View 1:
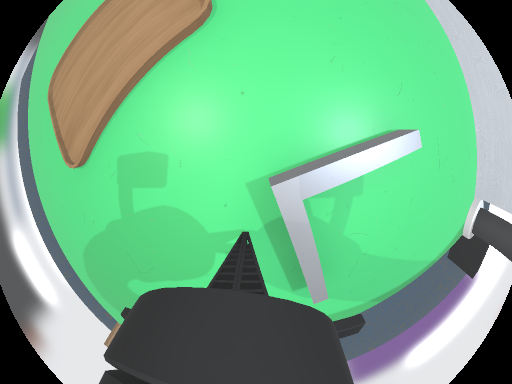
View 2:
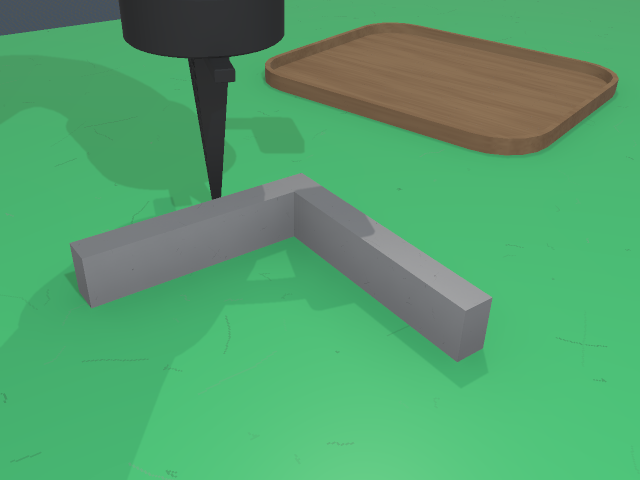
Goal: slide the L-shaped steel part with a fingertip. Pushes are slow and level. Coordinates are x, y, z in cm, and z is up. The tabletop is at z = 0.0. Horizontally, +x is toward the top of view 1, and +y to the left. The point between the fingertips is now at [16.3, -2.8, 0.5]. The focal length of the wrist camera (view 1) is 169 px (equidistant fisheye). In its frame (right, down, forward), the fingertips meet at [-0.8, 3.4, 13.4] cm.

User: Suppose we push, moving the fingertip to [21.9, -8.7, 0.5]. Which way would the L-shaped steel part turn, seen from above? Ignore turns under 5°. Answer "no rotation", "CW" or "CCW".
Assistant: CW
